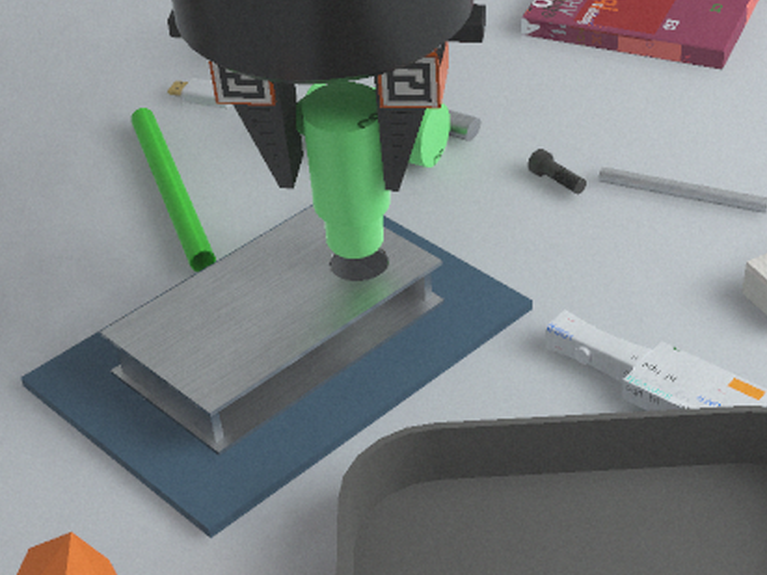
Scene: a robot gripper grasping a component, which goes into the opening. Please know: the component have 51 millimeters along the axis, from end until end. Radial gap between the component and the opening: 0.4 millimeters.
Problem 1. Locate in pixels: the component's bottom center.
[355, 240]
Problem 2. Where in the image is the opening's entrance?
[359, 261]
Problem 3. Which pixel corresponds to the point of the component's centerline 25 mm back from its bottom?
[349, 178]
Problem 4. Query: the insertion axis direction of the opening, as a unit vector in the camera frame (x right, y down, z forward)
[0.04, 0.70, 0.71]
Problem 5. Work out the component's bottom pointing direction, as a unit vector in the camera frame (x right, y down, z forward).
[0.02, 0.63, 0.78]
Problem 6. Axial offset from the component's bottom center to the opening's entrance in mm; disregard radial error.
7.9 mm
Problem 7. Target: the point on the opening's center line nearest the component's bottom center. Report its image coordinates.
[357, 242]
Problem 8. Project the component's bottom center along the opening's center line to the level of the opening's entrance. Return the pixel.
[357, 259]
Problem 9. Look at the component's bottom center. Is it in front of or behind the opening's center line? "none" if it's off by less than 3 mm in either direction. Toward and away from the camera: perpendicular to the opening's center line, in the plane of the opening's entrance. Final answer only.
none
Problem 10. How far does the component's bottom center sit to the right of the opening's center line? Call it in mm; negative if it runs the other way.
-0.5
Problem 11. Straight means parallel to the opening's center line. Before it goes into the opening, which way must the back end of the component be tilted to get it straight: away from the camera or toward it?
The back end must be tilted 5.7° away from the camera.
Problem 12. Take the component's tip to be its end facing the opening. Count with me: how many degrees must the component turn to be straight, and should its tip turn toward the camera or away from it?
5.7 degrees, toward the camera.
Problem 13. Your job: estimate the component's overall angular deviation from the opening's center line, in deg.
5.8°
